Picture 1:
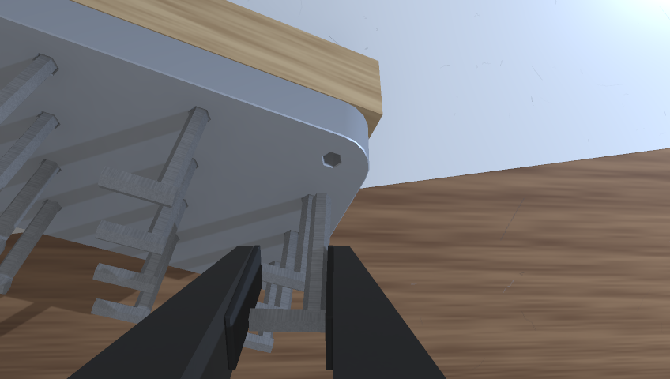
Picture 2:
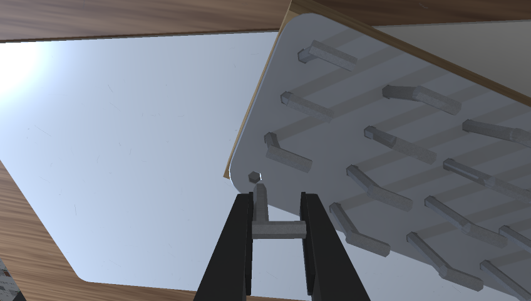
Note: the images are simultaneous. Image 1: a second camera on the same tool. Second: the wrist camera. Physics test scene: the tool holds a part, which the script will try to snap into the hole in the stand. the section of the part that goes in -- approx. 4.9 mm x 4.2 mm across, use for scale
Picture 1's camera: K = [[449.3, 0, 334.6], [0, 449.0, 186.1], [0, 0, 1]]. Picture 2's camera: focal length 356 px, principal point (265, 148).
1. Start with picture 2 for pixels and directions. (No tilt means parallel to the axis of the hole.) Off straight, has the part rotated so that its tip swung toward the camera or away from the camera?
Toward the camera

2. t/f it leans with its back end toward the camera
false

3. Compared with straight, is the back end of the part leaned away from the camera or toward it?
Away from the camera

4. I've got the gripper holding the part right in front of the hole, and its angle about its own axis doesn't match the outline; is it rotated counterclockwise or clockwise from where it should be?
It's rotated 22° counterclockwise from where it should be.

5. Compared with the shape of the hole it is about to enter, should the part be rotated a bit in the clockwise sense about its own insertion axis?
Yes

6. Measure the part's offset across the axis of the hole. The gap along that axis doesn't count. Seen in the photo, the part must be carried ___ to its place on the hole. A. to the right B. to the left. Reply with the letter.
B

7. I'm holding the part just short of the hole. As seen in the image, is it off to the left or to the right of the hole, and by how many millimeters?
To the right, 2 mm

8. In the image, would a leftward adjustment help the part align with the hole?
Yes
